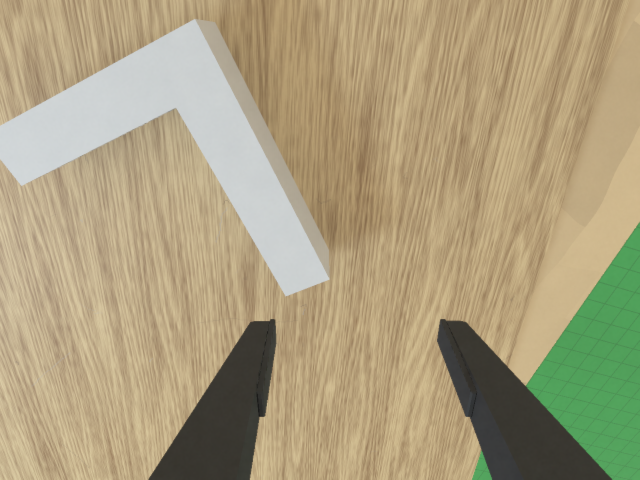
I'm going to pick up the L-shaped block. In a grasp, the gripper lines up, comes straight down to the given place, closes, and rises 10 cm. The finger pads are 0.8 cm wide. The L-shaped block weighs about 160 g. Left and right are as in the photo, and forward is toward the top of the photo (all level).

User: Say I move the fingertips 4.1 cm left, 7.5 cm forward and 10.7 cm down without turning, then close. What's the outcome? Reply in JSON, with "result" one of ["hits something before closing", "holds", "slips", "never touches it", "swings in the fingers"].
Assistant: {"result": "hits something before closing"}
